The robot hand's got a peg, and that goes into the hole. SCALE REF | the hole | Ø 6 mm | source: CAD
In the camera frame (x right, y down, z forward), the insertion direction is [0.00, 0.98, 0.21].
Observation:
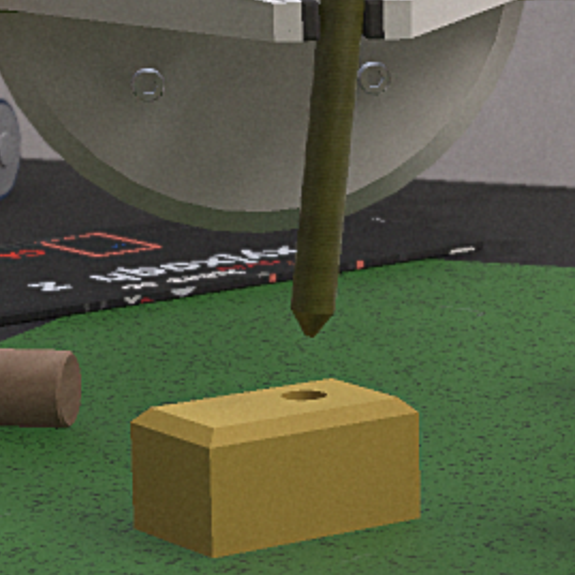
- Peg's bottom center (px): (310, 336)
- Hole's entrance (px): (303, 395)
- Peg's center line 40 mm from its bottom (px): (339, 23)
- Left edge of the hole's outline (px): (280, 395)
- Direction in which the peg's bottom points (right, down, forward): [-0.11, 0.98, 0.18]
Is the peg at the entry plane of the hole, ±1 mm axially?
No
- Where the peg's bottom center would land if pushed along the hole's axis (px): (311, 406)
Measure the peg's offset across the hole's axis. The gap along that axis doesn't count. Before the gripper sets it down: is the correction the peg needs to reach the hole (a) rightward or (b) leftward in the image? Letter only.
b
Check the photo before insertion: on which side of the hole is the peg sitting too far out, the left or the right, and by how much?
The right, 1.0 mm
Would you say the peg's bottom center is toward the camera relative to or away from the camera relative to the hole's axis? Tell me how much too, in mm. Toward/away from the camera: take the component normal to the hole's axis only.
Toward, 7.0 mm
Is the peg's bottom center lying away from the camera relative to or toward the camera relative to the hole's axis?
Toward
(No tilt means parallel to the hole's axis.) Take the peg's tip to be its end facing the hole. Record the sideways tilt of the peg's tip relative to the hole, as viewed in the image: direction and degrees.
Left, 7°
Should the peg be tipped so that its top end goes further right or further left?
left
